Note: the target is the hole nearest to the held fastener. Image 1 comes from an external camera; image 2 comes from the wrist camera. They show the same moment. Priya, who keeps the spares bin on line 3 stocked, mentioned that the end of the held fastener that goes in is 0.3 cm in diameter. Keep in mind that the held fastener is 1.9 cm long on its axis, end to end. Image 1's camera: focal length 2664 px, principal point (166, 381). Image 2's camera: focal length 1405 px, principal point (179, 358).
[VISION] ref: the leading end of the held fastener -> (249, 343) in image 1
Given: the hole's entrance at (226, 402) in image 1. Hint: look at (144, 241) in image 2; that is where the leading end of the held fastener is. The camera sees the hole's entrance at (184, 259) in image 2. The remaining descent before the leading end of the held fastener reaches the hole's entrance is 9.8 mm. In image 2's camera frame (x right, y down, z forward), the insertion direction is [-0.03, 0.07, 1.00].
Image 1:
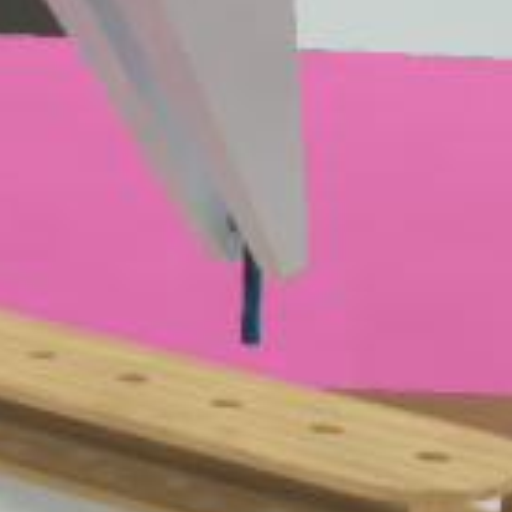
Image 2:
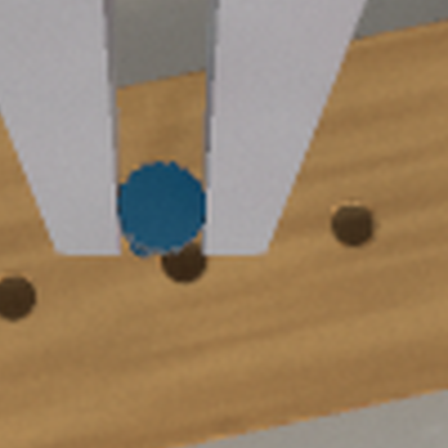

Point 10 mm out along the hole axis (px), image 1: (232, 335)
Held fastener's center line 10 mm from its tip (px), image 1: (252, 273)
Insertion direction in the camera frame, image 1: [-0.07, 0.97, 0.25]
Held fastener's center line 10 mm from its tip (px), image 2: (153, 224)
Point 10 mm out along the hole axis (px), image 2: (188, 244)
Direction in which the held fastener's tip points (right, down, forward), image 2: [-0.10, 0.07, 0.99]
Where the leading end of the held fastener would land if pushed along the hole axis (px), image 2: (143, 256)
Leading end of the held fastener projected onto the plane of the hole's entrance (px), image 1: (244, 410)
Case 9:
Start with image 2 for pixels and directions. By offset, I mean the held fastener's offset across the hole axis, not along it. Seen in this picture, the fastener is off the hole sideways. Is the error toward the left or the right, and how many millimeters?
Toward the left, 4.0 mm
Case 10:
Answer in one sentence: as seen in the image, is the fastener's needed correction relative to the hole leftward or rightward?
Its needed correction is rightward.
